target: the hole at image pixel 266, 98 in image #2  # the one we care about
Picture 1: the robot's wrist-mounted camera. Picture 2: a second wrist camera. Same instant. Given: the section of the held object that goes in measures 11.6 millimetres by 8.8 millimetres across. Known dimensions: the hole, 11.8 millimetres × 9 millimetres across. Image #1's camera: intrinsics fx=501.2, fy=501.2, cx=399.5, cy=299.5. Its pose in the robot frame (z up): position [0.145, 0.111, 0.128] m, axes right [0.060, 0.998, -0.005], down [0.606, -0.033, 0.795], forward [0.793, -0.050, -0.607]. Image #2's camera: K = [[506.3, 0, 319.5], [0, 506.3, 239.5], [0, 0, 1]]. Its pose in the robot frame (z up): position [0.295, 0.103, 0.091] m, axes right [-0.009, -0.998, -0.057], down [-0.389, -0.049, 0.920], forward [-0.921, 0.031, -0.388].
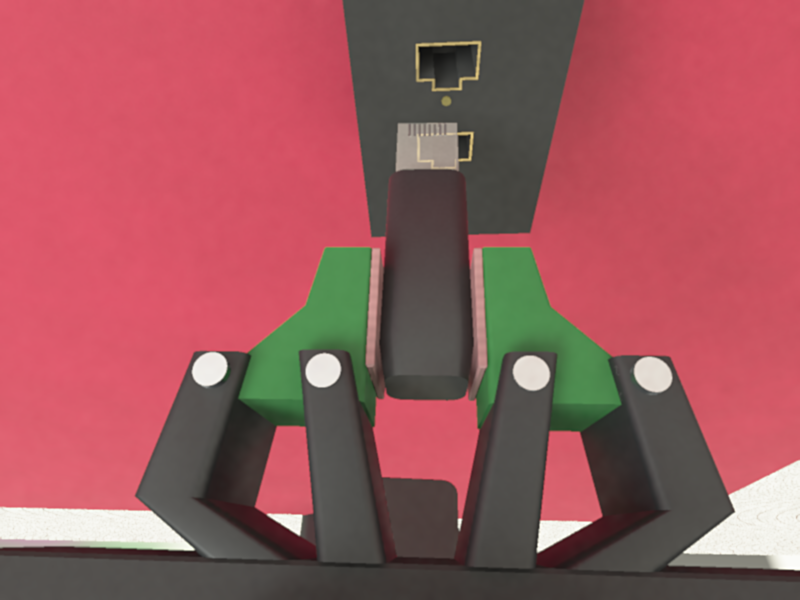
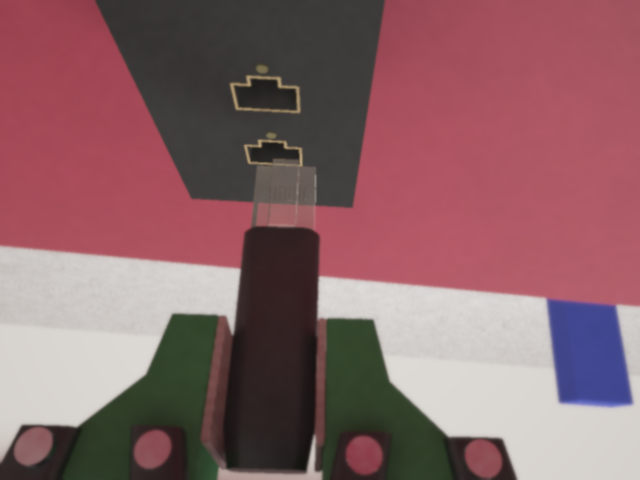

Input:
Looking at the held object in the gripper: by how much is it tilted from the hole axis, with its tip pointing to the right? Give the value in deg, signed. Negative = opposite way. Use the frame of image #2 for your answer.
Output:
-1

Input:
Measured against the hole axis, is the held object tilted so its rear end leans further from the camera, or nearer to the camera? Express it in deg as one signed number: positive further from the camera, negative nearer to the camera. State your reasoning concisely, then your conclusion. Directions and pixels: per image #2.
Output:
If it were straight, the held object would be seen about 60° from end-on
It's seen about 55° from end-on
Its rear end leans 60 - 55 = 5° nearer to the camera, so its tip points further from the camera
Answer: -5

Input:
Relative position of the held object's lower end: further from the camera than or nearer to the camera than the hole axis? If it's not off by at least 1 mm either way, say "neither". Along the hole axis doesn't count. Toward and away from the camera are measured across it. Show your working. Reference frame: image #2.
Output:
Image #2: tip at (287, 175), hole at (266, 98)
Image #1: tip at (427, 135), hole at (444, 147)
Let g be the gap along the axis, d the offset away from image #2's camera, and s the offset to the right in image #2
s ≈ 5.7 mm
In image #2 it looks 14.3 mm out along the axis: 0.79 g + 0.61 d - 0.02 s = 14.3
In image #1 it looks -2.7 mm out along the axis: 0.59 g - 0.79 d - 0.18 s = -2.7
Solving: g = 10.5 mm, d = 10.0 mm
Answer: further
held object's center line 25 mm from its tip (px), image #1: (426, 230)
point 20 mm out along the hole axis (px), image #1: (449, 205)
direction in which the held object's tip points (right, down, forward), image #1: [0.03, -0.85, 0.53]
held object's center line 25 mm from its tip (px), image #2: (279, 289)
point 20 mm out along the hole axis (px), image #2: (255, 190)
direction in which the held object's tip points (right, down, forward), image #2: [0.02, -0.88, 0.47]
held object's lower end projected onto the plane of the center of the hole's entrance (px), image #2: (291, 131)
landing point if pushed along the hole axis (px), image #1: (425, 106)

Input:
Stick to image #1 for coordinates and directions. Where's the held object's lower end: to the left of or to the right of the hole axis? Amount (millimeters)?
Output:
left, 3.6 mm

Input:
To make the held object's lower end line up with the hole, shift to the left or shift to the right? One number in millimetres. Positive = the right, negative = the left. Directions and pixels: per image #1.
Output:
3.6
